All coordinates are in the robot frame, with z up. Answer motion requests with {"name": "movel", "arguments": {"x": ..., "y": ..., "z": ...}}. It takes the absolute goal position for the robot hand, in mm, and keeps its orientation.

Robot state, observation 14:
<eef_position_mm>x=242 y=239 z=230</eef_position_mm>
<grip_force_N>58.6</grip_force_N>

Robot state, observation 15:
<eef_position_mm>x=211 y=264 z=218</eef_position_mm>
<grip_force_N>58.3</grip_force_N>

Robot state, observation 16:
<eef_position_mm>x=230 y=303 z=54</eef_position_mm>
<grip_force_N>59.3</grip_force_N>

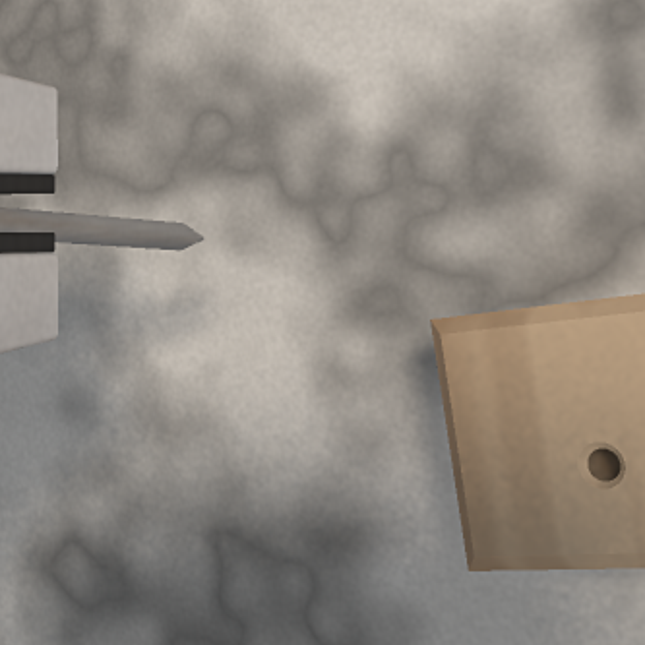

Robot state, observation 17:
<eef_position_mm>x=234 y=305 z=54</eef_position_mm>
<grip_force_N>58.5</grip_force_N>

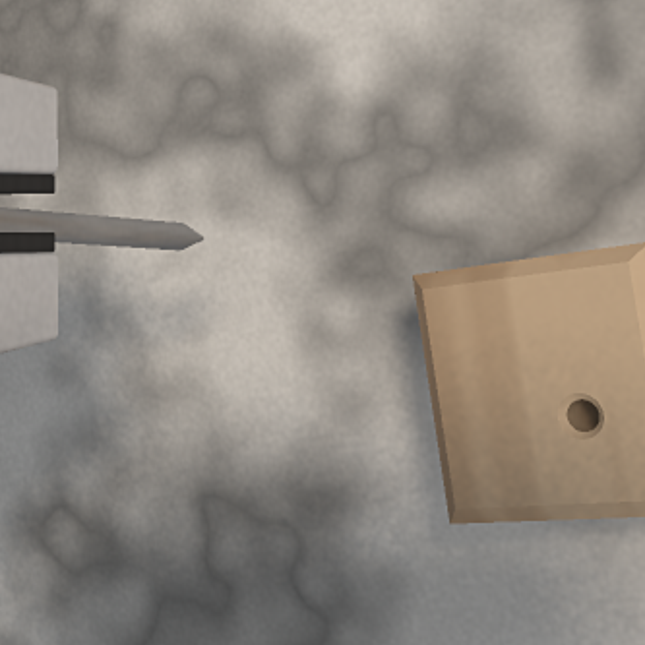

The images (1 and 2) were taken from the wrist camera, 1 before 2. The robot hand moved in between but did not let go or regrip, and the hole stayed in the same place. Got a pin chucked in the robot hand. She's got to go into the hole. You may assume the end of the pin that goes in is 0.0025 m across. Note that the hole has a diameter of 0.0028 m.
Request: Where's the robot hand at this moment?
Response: x=234 y=305 z=54
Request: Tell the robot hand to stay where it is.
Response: {"name": "movel", "arguments": {"x": 234, "y": 305, "z": 54}}
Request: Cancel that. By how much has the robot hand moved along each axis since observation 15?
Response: x=23 y=41 z=-164
